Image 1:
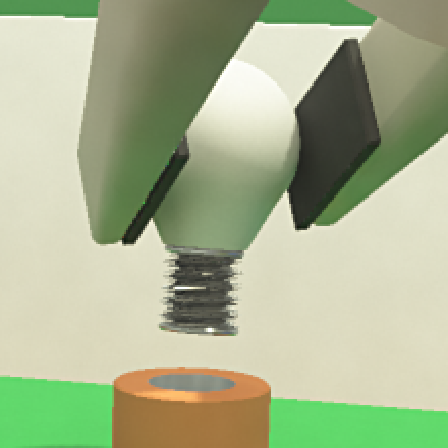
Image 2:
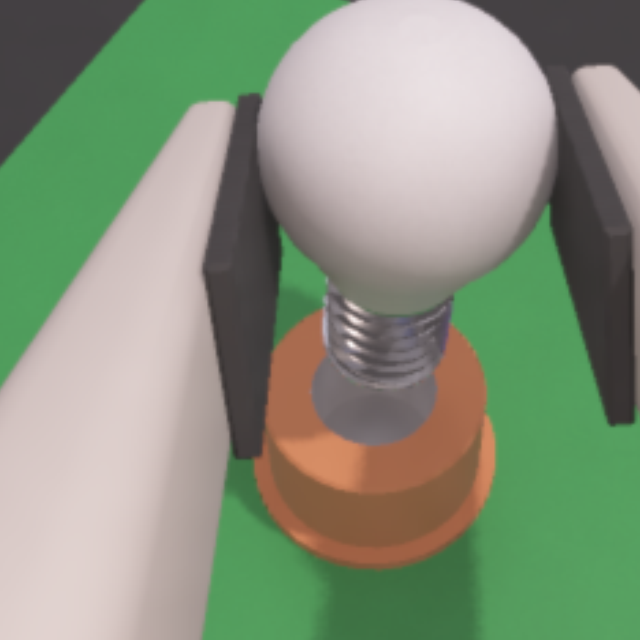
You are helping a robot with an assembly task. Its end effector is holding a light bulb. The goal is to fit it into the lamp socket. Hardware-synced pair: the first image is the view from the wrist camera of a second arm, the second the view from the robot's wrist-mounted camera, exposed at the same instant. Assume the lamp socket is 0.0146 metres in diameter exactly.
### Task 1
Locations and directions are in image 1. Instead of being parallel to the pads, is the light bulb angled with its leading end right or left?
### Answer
Left
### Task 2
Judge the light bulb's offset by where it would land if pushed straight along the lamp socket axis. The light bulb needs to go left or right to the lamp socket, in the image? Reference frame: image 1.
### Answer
Left
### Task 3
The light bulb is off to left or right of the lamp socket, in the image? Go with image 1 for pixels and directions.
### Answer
Right
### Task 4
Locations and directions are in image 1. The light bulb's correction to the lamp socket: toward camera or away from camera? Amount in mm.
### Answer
Toward camera, 1 mm.
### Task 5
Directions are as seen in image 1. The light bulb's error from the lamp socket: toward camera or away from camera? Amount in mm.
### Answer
Away from camera, 1 mm.
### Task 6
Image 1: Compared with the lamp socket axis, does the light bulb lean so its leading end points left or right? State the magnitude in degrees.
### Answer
Left, 3°
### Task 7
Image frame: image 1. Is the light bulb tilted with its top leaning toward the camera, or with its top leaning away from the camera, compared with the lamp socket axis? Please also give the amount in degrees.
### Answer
Away, 6°
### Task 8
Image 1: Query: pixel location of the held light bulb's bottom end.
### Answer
(198, 331)
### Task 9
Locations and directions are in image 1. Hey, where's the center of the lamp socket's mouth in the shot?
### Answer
(191, 382)
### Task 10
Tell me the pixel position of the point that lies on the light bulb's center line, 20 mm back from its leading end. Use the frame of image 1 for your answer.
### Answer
(207, 211)
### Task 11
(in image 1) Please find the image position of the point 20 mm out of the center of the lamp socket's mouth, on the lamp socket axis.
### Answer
(195, 262)
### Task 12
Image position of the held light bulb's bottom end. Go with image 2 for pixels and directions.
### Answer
(383, 343)
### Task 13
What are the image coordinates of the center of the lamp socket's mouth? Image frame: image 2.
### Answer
(374, 389)
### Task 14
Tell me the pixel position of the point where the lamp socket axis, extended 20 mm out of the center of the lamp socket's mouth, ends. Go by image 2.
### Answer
(373, 293)
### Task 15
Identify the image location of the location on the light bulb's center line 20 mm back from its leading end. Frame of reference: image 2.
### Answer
(398, 223)
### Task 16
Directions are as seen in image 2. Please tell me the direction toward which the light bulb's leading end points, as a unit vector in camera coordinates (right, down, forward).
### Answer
[-0.09, 0.66, 0.75]
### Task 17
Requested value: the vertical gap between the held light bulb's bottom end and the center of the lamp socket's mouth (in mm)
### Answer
8 mm
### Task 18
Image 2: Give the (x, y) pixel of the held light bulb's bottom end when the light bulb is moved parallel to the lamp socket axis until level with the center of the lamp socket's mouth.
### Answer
(383, 381)
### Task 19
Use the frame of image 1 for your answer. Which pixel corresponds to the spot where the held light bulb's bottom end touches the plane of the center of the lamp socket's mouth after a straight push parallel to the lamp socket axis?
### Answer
(196, 380)
